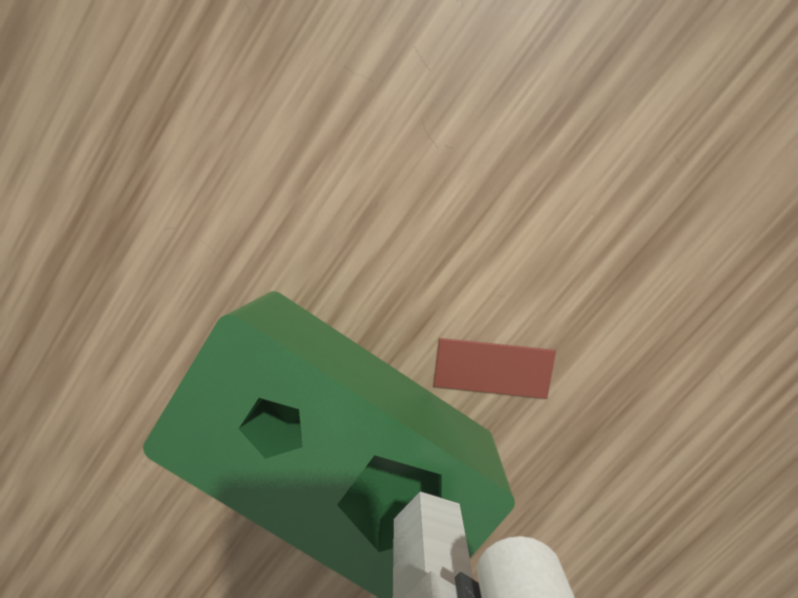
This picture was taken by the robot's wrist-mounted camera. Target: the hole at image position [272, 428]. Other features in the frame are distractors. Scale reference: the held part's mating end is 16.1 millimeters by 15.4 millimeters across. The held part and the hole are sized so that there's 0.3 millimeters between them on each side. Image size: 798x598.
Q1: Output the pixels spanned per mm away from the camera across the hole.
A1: 3.6
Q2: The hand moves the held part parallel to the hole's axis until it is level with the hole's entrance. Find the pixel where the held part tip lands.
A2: (428, 502)
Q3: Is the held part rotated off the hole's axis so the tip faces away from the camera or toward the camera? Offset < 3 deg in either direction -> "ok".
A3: Toward
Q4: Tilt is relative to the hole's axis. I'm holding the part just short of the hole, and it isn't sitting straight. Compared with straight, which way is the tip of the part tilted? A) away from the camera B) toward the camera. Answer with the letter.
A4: B
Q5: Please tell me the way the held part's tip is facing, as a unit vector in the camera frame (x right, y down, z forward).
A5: [0.00, -0.28, 0.96]
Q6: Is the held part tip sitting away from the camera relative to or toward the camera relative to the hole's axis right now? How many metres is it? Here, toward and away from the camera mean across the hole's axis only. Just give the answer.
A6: Away, 0.009 m
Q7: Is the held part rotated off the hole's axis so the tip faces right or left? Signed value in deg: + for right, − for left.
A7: -4
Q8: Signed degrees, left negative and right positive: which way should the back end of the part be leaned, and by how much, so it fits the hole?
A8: -4°
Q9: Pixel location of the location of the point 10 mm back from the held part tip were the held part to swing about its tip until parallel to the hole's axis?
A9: (430, 553)
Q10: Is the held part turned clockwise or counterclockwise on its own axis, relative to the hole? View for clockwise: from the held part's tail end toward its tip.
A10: Clockwise
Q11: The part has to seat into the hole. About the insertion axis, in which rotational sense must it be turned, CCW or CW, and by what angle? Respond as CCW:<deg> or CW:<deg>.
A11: CCW:4
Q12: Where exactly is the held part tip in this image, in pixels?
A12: (429, 520)
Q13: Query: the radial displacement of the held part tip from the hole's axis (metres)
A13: 0.044 m
